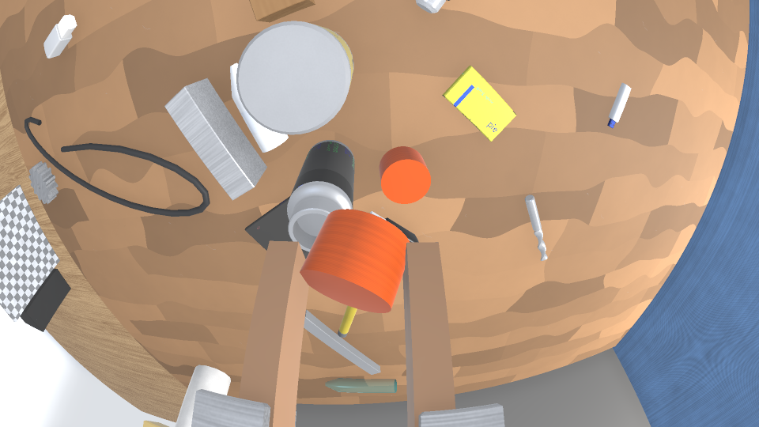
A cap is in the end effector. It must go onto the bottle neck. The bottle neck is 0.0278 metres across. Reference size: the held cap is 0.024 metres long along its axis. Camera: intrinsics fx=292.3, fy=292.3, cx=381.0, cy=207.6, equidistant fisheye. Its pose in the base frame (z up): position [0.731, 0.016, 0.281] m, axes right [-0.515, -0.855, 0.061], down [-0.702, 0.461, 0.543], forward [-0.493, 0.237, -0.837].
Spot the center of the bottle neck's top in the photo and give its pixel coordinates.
(315, 232)

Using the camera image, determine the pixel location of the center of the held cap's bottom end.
(367, 236)

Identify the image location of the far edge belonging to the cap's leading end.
(368, 254)

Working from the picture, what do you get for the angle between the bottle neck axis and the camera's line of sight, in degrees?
39

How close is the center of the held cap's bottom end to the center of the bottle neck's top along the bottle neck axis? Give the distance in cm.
2.61 cm

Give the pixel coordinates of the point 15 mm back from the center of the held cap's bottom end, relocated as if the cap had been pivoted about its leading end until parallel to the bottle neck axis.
(368, 263)

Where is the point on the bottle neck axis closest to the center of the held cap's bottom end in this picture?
(308, 270)

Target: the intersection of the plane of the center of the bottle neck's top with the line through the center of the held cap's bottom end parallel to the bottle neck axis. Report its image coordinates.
(366, 199)

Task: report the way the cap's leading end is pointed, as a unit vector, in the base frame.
[0.13, -0.51, -0.85]

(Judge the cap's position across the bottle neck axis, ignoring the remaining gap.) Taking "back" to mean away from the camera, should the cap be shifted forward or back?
back

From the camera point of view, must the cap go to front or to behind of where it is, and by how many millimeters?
To behind, 21.4 mm

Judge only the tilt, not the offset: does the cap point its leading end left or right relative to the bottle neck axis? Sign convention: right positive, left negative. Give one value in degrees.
18

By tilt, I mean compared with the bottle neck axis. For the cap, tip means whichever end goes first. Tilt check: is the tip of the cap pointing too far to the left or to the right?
right

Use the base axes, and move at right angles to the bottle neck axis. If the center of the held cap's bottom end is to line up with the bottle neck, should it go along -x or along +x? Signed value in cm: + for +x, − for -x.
-0.20

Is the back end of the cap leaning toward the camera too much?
No

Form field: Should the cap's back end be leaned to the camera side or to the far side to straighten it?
The back end should be leaned 27° to the camera side.
